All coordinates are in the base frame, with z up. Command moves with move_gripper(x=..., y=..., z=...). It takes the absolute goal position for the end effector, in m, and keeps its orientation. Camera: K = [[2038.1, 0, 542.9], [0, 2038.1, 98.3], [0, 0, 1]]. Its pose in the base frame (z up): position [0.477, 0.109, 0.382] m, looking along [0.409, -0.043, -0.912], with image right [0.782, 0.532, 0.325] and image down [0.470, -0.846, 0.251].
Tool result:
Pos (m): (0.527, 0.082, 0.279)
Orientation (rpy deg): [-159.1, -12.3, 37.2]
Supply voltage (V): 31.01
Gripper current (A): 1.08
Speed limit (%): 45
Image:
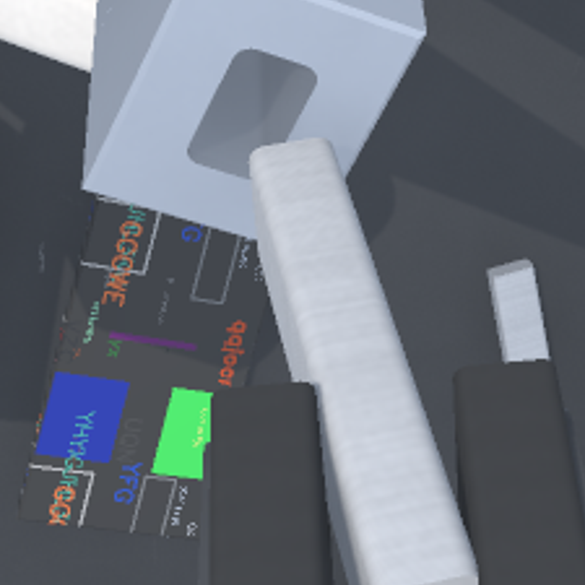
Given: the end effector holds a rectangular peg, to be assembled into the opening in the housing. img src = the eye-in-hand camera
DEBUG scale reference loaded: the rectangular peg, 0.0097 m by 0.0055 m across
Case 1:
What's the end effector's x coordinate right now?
0.527
